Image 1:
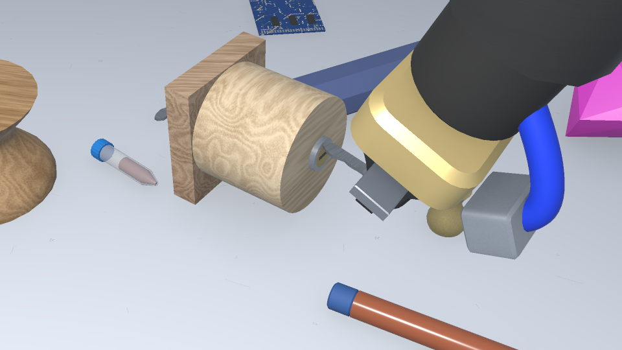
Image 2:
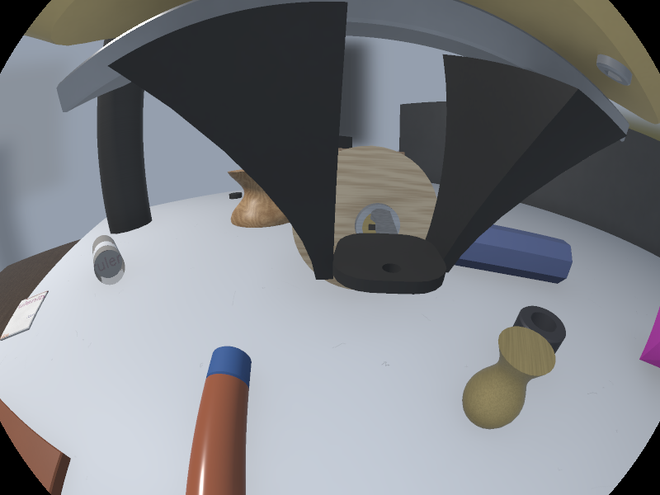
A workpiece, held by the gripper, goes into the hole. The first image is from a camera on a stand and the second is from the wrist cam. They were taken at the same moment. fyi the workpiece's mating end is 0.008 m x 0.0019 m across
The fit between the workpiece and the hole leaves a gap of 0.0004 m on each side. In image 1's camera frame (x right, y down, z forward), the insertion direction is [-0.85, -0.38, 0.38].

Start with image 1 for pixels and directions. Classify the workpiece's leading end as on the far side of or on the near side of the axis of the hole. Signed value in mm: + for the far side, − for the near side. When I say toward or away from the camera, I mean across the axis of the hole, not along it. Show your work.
Image 1: tip at (324, 145), hole at (323, 155)
Image 2: tip at (379, 211), hole at (378, 227)
Let g be the gap along the axis, d the offset away from image 1's camera, and s the offset downward in image 1
s ≈ -5.1 mm
In image 1 it looks -1.5 mm out along the axis: 0.93 g + 0.37 d = -1.5
In image 2 it looks -5.0 mm out along the axis: 0.38 g + 0.92 d + 0.11 s = -5.0
Solving: g = 0.4 mm, d = -5.0 mm
Answer: -5.0
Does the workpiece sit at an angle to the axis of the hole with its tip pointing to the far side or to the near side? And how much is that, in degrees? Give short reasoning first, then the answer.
Tip at (324, 145)
50 mm back along its center line: (398, 193)
If it were straight, that would be at (408, 181)
The difference has a component of 3.1 px to the near side
At about 0.54 px/mm, that's 3.1 / 0.54 = 5.7 mm
Its rear end leans asin(5.7 / 50) = 7° that way, so its tip points to the far side
Answer: Far side, 7°
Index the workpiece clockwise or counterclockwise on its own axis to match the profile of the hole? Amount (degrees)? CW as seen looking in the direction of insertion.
Clockwise, 1°
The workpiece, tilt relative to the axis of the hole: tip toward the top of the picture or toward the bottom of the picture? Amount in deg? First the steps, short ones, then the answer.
Tip at (324, 145)
50 mm back along its center line: (398, 193)
If it were straight, that would be at (408, 181)
The difference has a component of 15.0 px toward the bottom of the picture
At about 2.0 px/mm, that's 15.0 / 2.0 = 7.5 mm
Its rear end leans asin(7.5 / 50) = 9° that way, so its tip points toward the top of the picture
Answer: Up, 9°
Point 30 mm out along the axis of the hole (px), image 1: (372, 176)
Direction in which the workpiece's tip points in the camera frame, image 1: [-0.73, -0.50, 0.47]
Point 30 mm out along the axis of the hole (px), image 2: (400, 256)
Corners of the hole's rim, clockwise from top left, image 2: (368, 224), (388, 224), (388, 230), (368, 230)
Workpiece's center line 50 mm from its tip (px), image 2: (390, 271)
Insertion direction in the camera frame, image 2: [-0.04, -0.38, 0.93]
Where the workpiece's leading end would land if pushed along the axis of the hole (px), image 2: (379, 210)
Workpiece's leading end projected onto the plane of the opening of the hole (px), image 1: (323, 144)
